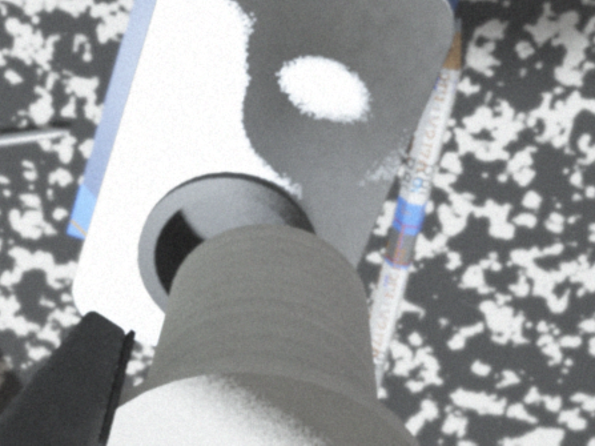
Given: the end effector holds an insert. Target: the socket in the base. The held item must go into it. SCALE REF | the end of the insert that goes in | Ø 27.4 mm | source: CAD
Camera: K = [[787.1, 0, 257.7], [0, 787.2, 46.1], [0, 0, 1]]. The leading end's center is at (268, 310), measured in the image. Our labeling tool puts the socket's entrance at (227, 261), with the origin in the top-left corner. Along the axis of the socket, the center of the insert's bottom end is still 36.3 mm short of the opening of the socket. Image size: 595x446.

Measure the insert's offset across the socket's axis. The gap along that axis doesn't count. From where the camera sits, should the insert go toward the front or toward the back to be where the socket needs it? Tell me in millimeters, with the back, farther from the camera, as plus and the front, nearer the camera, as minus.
+17 mm
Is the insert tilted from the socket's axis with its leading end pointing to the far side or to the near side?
Near side
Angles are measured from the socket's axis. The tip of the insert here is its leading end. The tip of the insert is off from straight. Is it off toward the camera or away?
toward
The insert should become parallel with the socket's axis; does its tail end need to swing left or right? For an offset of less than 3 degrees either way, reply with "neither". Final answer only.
neither
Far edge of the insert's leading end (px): (257, 389)
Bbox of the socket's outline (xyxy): [154, 195, 301, 325]
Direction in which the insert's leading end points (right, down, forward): [0.06, -0.32, 0.95]
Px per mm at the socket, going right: 5.3
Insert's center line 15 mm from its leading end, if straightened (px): (262, 387)
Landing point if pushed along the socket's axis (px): (276, 188)
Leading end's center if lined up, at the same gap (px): (203, 401)
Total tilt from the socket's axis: 1.6 degrees
